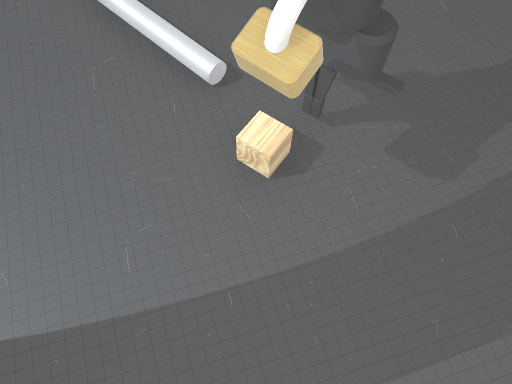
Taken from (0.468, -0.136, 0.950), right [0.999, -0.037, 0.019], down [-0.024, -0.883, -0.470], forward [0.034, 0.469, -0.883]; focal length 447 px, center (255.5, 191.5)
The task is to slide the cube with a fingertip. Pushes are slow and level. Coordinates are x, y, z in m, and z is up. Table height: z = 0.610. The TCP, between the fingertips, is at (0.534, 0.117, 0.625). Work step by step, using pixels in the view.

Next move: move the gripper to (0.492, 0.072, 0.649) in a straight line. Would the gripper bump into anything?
Path of the gripper's tip: (311, 112) to (268, 138)
Height above the table: 0.015 m to 0.039 m
After 0.037 m, a finger hits the cube at (279, 121).
Answer: Yes.
